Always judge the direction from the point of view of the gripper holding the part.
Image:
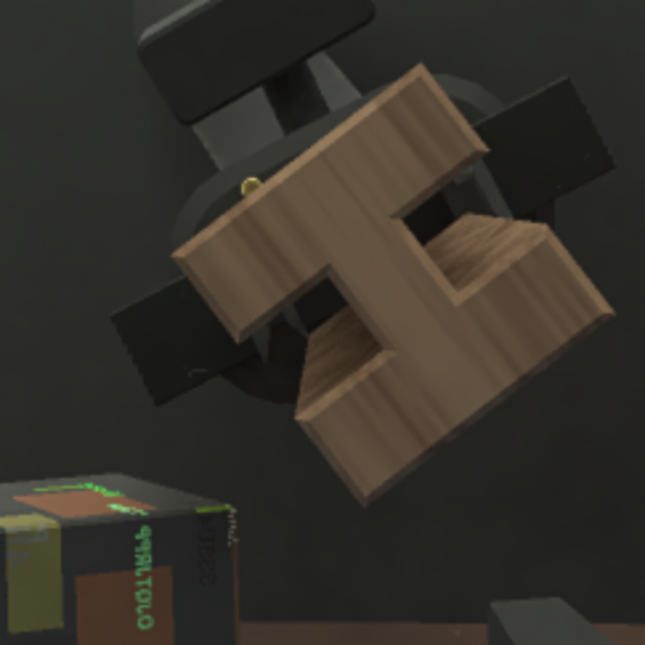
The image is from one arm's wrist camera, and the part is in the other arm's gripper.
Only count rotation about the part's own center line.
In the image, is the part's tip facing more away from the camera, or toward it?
toward
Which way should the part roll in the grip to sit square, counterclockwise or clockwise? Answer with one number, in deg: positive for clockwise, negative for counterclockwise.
-10
